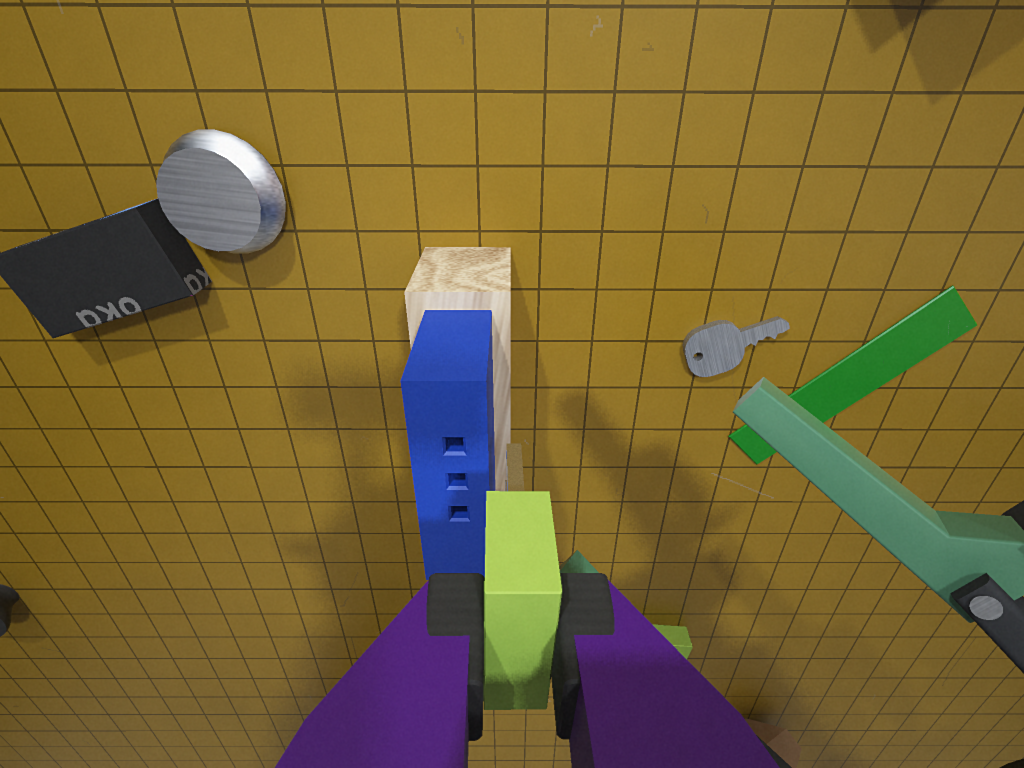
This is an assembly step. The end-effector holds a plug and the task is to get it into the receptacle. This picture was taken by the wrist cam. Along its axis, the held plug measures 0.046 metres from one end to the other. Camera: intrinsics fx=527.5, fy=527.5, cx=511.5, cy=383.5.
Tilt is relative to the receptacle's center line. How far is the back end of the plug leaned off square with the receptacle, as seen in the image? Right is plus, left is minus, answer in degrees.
2°

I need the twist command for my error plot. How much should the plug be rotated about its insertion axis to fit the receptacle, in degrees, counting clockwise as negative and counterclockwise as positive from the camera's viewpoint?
2°

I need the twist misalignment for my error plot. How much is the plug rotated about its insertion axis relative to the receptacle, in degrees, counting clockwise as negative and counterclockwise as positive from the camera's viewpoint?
-2°

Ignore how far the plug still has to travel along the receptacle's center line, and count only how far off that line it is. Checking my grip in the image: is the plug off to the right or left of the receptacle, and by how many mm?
Right, 14.6 mm

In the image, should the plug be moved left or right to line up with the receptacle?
Left

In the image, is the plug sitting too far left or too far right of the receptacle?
Right

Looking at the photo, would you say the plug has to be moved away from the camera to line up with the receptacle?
Yes

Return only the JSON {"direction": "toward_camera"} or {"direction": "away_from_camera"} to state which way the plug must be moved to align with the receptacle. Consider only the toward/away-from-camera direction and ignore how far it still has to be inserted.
{"direction": "away_from_camera"}

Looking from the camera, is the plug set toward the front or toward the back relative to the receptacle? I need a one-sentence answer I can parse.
It is set toward the front.
